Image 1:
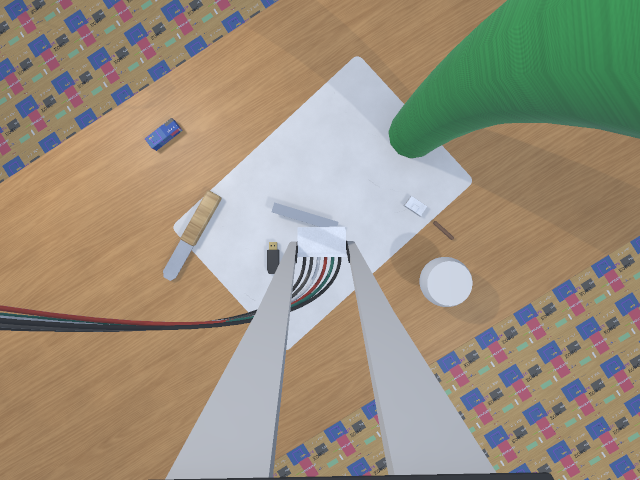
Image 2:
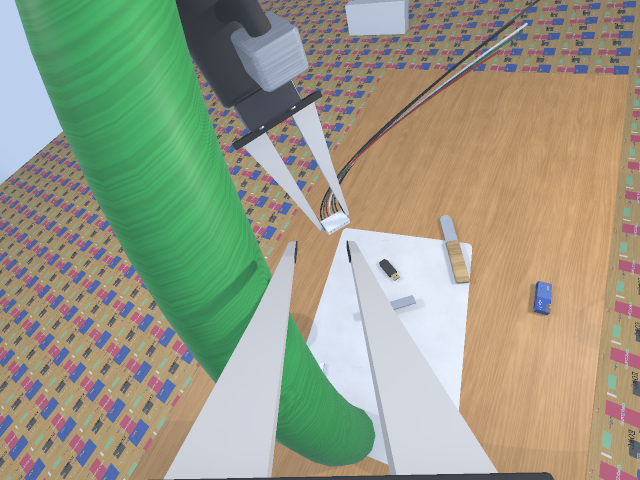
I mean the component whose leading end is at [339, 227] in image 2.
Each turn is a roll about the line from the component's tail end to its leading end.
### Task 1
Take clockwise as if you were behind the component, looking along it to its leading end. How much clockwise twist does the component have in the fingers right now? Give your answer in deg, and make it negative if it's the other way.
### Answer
-6
